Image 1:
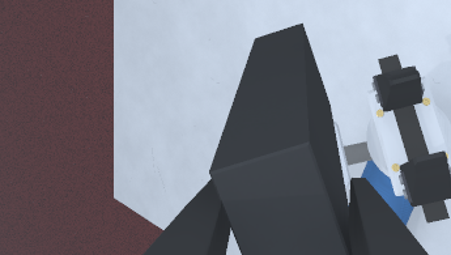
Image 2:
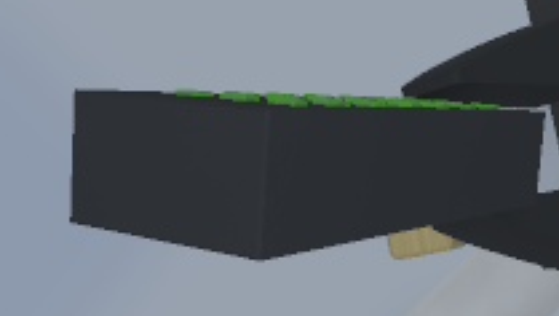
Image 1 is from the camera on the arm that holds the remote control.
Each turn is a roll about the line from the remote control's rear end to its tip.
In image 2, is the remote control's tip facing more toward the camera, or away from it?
Toward
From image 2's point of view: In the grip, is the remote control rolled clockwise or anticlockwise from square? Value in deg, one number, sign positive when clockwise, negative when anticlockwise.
20
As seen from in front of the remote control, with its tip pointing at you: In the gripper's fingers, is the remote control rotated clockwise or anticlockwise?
Clockwise
